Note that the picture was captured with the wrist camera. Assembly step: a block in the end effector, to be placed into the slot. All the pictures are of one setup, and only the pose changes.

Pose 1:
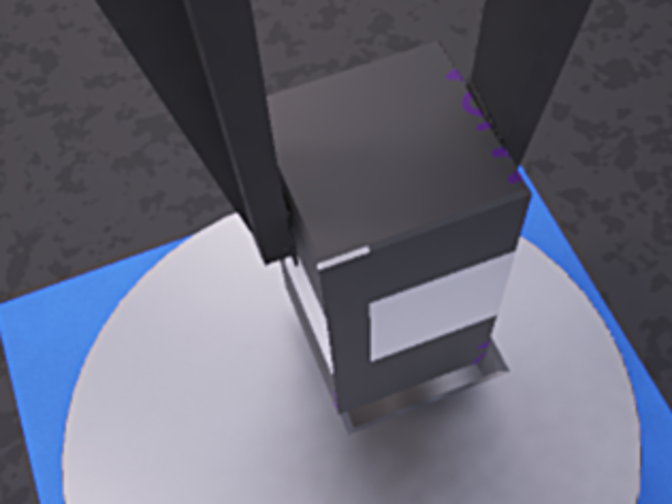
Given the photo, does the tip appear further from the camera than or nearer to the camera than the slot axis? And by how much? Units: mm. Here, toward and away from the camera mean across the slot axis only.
0 mm
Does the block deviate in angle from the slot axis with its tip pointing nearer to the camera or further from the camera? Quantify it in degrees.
Nearer, 1°
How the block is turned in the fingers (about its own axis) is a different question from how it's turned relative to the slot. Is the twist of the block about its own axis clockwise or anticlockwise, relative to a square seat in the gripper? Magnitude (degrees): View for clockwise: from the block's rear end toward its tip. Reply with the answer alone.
0°
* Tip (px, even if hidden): [382, 324]

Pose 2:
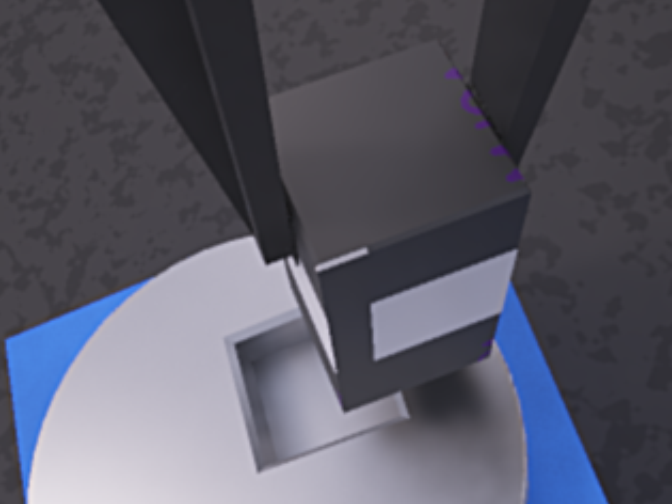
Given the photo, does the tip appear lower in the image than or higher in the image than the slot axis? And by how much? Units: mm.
Higher, 5 mm
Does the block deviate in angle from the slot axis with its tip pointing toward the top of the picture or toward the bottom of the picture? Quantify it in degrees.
Down, 3°
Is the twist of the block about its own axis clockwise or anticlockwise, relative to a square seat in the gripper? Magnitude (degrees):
0°
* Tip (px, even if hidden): [387, 323]
